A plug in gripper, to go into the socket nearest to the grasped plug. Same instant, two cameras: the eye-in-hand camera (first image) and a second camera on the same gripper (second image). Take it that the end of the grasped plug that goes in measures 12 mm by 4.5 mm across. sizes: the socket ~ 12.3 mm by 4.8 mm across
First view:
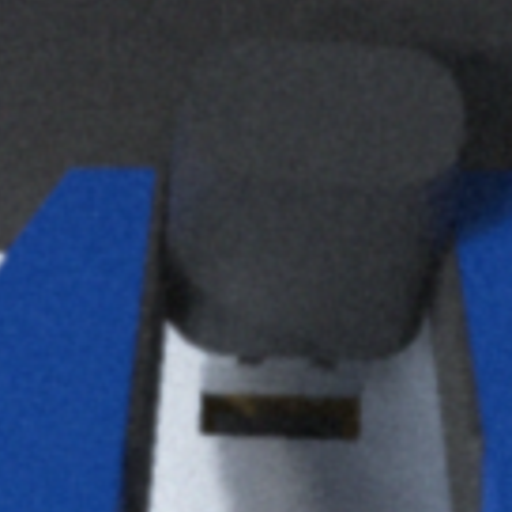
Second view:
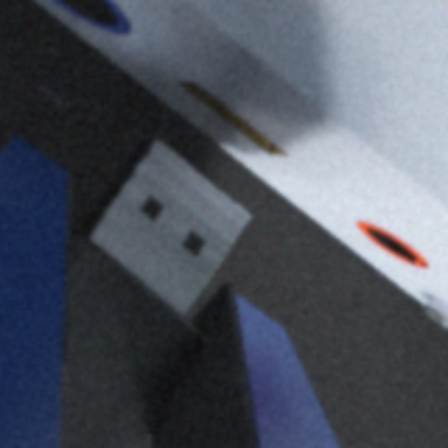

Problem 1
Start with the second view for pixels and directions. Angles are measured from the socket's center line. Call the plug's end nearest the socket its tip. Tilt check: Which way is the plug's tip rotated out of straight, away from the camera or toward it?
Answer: The tip is rotated 3° away from the camera.
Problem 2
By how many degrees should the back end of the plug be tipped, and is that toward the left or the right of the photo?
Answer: 2°, toward the right.
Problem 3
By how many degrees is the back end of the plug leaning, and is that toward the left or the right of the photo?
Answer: 2°, toward the left.
